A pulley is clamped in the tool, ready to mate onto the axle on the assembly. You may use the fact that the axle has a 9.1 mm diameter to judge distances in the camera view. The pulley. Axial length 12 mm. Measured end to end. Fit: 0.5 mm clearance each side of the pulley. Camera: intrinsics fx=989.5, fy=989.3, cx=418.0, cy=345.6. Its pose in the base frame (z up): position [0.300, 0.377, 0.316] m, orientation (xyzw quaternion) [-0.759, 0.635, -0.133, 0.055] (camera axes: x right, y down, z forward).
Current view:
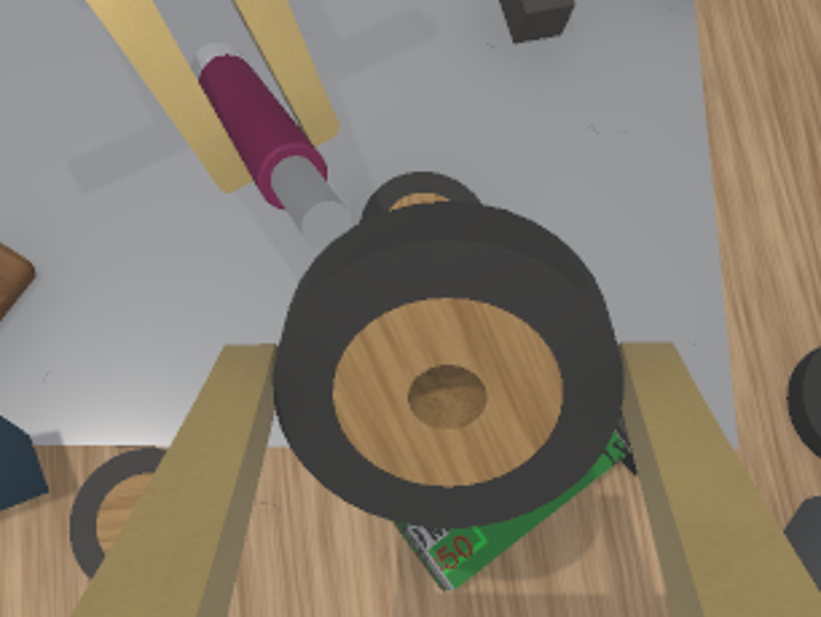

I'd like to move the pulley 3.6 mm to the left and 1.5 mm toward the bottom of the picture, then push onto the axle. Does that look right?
Not yet. Swing the pulley's tail end 22 degrees to the right, pivoting on its leading end. Then make that move, and guide it straight on.

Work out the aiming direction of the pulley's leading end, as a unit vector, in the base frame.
[0.74, 0.01, -0.67]

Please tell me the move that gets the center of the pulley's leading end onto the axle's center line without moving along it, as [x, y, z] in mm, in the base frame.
[-2.4, 3.0, -0.6]

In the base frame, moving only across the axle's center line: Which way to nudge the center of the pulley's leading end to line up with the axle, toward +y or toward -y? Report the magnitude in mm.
+y, 3.0 mm
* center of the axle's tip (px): (326, 225)
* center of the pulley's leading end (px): (447, 348)
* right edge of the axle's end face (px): (351, 221)
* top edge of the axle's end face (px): (325, 201)
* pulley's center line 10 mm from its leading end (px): (447, 389)
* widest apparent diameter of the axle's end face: 52 px
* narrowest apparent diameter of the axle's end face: 46 px
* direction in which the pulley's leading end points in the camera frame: [0.02, -0.53, 0.85]
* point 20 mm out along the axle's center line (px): (363, 277)
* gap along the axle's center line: 45.9 mm
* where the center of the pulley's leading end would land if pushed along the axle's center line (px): (346, 214)
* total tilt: 22 degrees
